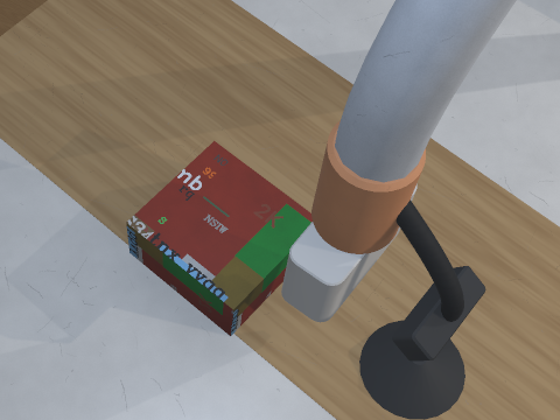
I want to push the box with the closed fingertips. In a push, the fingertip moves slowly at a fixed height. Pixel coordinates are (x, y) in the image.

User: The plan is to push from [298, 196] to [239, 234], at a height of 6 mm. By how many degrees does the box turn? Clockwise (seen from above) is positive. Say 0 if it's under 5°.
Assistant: 0

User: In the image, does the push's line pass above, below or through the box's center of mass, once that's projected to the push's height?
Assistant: Through it

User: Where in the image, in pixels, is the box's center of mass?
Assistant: [222, 237]

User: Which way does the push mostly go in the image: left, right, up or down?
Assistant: left
